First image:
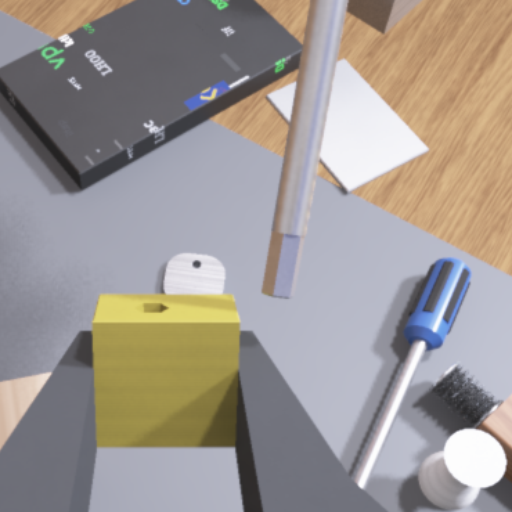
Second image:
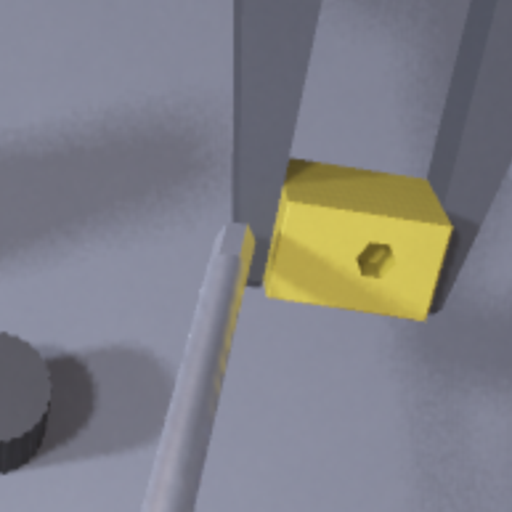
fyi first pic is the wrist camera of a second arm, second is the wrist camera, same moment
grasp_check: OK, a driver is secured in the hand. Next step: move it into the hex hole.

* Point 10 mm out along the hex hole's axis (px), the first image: (151, 247)
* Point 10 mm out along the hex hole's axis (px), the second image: (385, 286)
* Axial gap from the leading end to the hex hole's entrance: 2.3 mm
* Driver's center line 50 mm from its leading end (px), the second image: (185, 439)
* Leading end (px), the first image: (277, 295)
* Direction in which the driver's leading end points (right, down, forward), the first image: [-0.14, 0.96, 0.24]
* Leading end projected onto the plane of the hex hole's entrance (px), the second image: (235, 232)

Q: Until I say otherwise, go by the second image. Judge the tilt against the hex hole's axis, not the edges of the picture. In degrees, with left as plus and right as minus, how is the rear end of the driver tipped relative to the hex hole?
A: +11.1°

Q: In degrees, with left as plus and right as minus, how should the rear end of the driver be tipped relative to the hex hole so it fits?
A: -11.1°

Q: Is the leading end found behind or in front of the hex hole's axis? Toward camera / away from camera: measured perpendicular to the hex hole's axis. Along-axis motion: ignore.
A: In front

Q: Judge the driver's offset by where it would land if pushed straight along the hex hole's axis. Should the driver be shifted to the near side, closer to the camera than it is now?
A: No
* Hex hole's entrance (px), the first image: (151, 308)

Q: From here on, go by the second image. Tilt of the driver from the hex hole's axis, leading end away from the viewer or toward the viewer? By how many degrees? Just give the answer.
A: Toward, 4.3 degrees
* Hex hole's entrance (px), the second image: (376, 260)
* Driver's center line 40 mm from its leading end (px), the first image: (323, 29)
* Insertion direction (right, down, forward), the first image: [0.00, 0.92, 0.39]
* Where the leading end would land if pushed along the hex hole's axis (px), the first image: (276, 309)
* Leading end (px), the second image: (235, 238)

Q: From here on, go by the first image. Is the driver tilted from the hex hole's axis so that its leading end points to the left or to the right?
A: Left

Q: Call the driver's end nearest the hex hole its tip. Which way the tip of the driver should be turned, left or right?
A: It should be turned to the right.
